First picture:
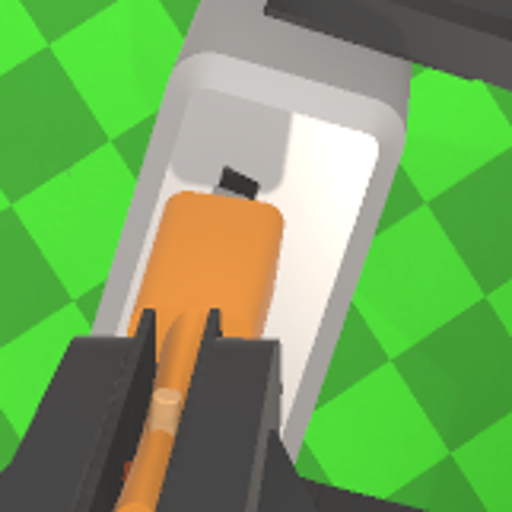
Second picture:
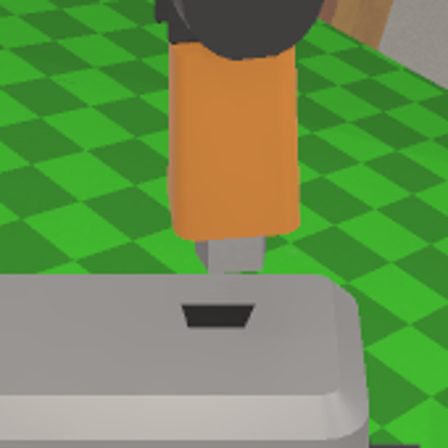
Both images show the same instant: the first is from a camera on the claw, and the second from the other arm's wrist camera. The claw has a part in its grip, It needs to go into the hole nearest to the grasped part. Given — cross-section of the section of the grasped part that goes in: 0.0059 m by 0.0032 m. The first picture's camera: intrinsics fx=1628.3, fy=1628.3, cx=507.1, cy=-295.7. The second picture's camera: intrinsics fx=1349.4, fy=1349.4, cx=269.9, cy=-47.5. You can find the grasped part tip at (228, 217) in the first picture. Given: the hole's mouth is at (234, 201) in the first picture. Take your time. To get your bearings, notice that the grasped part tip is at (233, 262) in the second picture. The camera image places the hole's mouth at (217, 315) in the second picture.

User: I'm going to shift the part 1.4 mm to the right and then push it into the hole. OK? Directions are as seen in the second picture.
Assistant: No. That move goes the wrong way. Turn the part 8° clockwise, as seen from its rear end. Shift the part 1.4 mm to the left. Then guide it straight in.
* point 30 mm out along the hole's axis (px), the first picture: (171, 427)
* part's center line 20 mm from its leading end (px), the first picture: (186, 365)
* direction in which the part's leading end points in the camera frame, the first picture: [-0.01, -0.23, 0.97]
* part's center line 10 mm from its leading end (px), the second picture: (231, 152)
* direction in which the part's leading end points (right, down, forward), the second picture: [0.00, 0.95, 0.30]
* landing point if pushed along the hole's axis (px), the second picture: (233, 314)
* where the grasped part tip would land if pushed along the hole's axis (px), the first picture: (236, 187)
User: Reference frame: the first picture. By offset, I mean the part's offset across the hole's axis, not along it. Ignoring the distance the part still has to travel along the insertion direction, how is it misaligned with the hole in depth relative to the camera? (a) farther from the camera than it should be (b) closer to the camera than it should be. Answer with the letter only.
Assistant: b
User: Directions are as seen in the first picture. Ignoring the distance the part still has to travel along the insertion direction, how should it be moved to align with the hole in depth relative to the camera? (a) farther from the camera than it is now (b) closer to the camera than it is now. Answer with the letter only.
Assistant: a
